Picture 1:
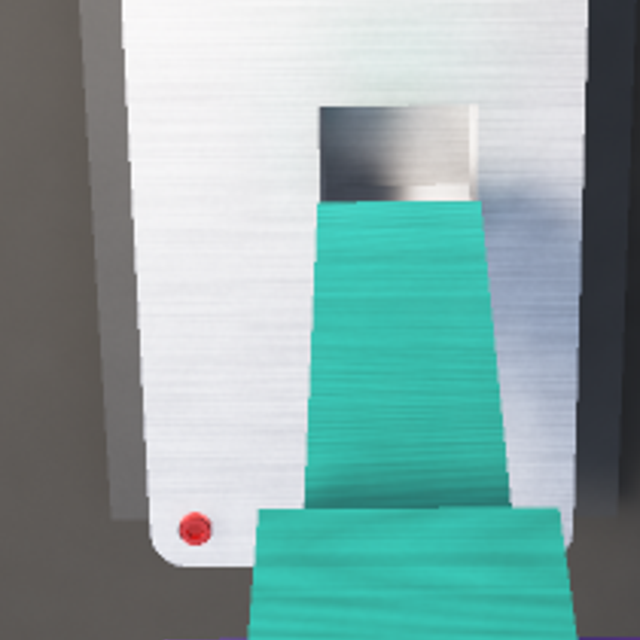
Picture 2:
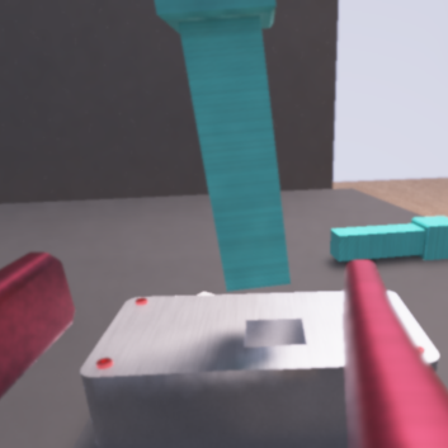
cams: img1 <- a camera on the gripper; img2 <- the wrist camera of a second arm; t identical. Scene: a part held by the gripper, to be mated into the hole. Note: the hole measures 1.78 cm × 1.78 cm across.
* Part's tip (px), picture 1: [399, 273]
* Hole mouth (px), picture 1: [398, 181]
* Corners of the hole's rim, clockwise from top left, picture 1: [318, 106], [477, 105], [476, 253], [321, 254]
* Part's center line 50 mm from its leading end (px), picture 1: [406, 543]
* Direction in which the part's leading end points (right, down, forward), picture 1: [0.01, -0.48, 0.88]
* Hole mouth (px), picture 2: [275, 331]
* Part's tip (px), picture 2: [259, 276]
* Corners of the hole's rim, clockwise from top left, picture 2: [245, 319], [302, 318], [307, 344], [244, 347]
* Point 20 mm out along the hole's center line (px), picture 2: [273, 268]
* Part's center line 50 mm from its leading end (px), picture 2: [230, 80]
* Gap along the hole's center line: 17.6 mm
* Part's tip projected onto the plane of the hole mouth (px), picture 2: [261, 332]
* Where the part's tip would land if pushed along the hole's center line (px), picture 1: [397, 215]
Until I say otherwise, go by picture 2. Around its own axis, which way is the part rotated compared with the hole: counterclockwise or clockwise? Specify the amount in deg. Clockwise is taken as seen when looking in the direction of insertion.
0 degrees
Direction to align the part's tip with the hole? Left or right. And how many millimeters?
Right, 4.2 mm
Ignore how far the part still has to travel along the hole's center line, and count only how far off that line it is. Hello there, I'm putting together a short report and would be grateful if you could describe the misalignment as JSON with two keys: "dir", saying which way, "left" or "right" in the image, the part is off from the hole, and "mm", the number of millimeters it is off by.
{"dir": "left", "mm": 4.2}
